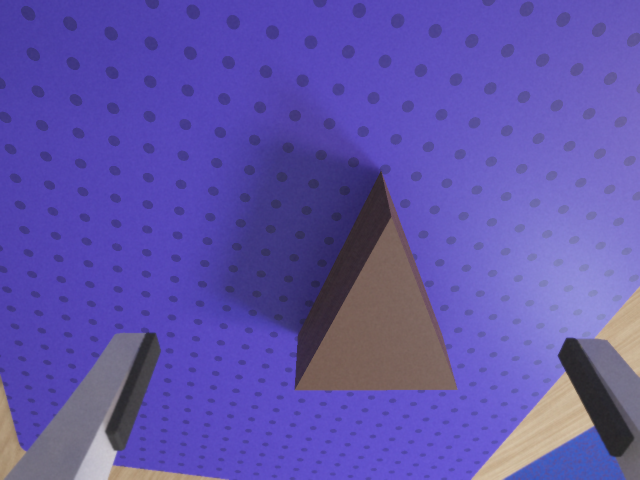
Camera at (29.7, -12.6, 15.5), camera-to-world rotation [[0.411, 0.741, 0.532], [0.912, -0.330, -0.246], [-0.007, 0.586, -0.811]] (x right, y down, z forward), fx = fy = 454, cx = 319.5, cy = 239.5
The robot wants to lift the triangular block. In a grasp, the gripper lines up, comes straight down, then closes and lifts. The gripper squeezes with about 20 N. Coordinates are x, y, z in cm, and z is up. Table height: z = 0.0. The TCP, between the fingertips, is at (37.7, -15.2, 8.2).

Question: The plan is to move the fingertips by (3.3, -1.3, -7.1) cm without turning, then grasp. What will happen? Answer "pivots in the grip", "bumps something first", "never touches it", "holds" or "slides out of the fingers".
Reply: holds

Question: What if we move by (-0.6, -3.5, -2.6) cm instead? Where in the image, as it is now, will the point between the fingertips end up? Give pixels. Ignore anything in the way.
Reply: (236, 296)

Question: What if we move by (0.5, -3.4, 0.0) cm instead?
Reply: (245, 389)
